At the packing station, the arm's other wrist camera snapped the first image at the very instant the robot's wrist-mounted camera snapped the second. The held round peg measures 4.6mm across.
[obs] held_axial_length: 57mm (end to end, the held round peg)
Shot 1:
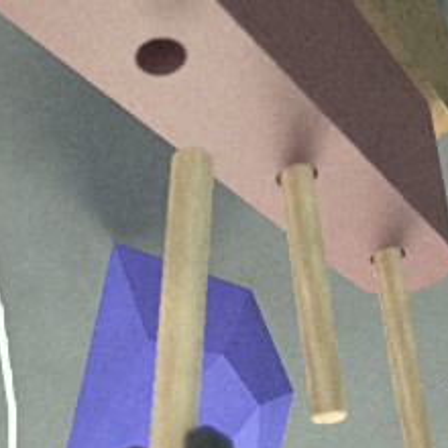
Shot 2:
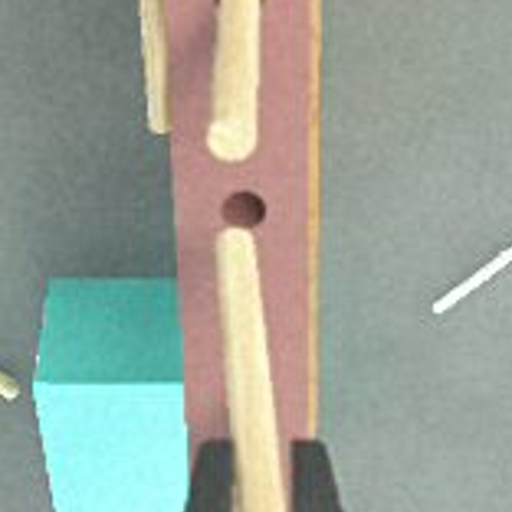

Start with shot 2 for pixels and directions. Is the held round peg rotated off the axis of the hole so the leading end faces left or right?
Left
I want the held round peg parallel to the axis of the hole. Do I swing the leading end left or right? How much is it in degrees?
Right, 5 degrees
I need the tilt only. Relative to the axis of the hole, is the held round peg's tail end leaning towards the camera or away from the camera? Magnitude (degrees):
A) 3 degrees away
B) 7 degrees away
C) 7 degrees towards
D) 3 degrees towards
B
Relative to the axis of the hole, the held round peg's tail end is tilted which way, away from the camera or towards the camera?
Away
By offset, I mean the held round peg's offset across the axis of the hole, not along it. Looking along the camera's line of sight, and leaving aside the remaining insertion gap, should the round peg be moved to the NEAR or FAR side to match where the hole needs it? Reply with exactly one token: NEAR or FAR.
FAR
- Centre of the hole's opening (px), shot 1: (161, 57)
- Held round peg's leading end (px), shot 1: (192, 159)
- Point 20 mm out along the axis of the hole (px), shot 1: (175, 219)
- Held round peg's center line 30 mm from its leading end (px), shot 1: (175, 418)
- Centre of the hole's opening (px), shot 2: (244, 210)
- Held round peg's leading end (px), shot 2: (234, 242)
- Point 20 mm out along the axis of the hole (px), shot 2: (240, 302)
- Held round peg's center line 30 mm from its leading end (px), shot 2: (253, 433)
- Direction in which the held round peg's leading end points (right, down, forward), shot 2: [-0.08, -0.58, 0.81]
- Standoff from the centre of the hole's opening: 11.8 mm
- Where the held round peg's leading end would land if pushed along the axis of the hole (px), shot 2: (236, 190)
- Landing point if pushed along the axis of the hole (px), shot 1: (183, 67)
